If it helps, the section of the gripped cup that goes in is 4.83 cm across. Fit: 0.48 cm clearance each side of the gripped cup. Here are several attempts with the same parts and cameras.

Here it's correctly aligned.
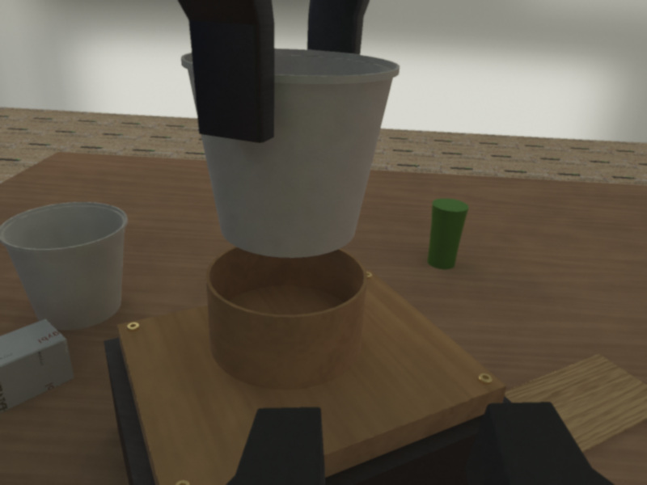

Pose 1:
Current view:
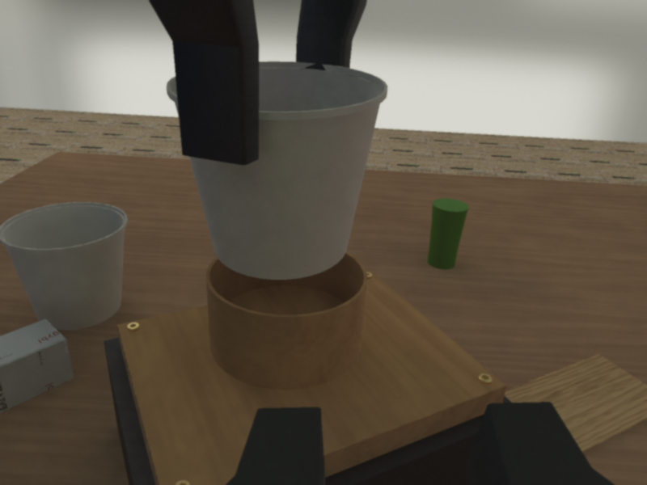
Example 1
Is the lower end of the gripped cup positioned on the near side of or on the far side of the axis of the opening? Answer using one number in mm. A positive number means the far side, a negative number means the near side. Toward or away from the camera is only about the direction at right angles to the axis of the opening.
-1
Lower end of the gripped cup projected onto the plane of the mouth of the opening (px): (280, 272)

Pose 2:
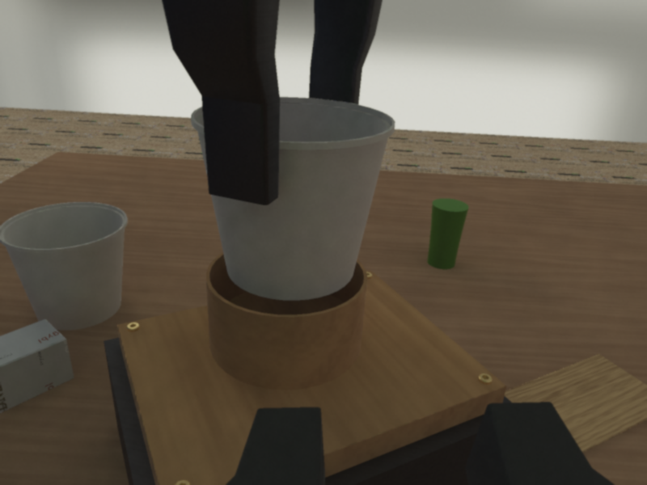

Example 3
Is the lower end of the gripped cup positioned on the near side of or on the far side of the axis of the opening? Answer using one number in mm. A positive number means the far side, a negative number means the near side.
+4
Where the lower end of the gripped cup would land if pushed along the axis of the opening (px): (290, 266)

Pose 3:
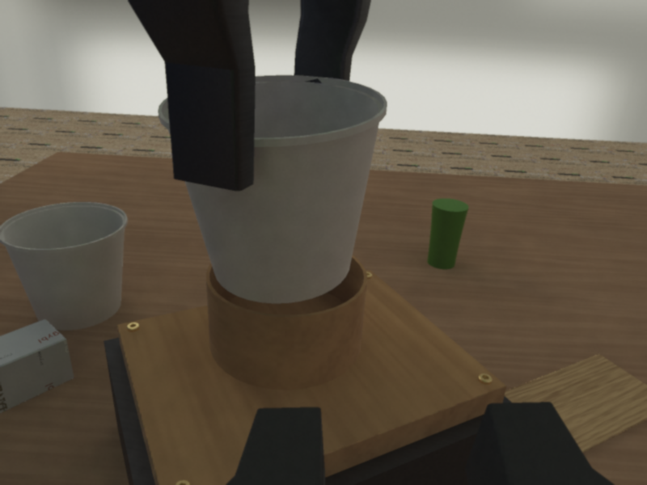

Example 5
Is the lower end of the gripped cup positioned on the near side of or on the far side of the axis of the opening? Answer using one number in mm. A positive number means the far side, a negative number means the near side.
-8
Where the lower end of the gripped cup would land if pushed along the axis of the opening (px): (282, 282)

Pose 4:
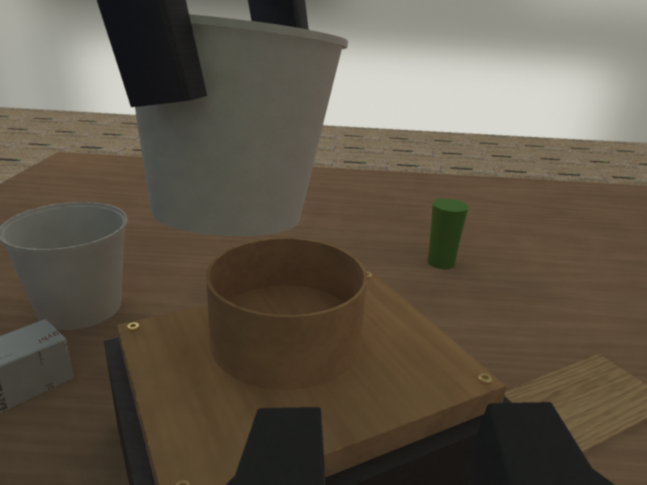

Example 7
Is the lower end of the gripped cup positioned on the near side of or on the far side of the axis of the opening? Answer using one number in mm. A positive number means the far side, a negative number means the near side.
-10
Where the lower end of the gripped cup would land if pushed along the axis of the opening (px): (229, 285)
